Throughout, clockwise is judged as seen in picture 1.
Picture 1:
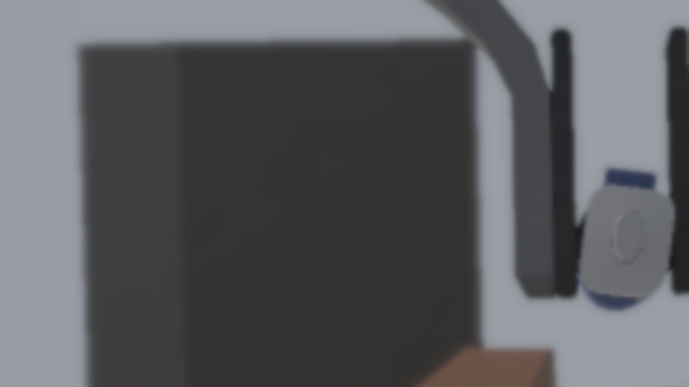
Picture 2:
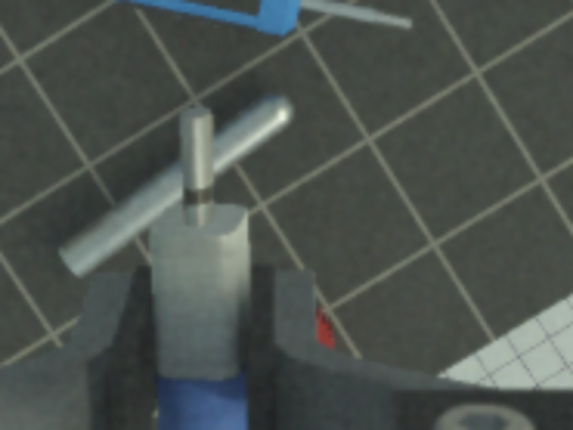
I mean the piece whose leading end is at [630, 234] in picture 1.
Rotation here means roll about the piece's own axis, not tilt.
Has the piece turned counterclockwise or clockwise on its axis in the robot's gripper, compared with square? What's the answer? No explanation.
clockwise
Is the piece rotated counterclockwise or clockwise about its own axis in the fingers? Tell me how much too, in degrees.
8.6 deg clockwise
